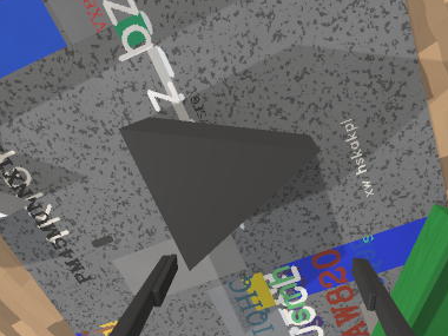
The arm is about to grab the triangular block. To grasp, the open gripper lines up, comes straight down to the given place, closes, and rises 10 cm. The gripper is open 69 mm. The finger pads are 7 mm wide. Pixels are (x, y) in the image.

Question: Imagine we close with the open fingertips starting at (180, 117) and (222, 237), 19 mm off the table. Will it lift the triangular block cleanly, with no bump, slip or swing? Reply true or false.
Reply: true
